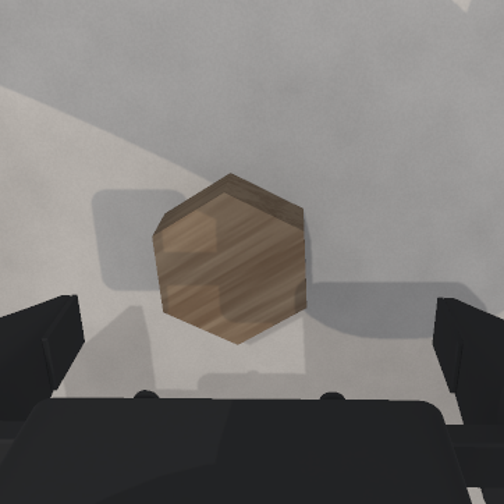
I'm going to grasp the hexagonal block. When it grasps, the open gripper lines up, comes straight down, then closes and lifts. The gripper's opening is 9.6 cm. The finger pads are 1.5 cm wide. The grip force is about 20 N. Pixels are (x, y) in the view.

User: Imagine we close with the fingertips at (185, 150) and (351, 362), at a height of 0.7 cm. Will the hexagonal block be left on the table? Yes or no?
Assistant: No
